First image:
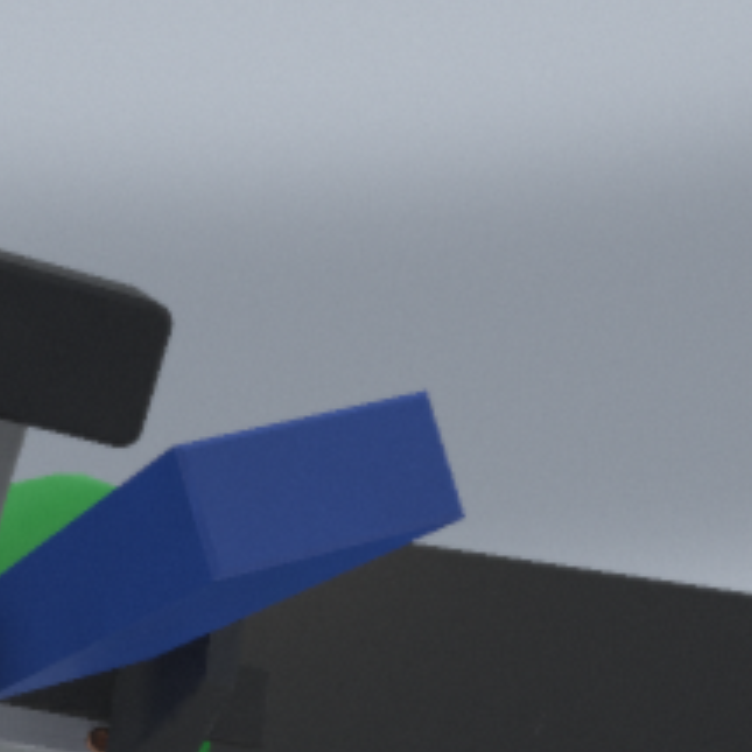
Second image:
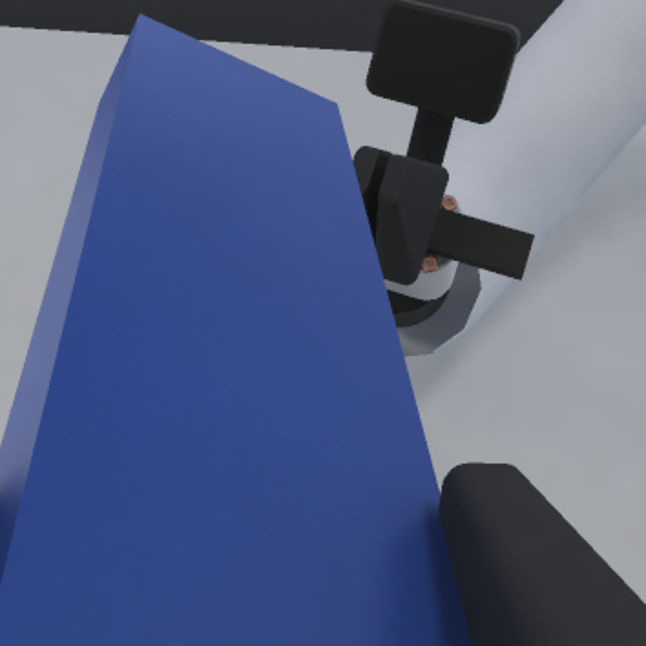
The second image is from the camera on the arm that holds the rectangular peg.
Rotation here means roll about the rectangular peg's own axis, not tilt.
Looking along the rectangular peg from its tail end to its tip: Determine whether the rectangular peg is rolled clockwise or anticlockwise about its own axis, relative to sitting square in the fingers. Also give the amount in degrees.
clockwise, 25°

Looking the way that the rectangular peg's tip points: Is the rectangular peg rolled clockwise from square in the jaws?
yes
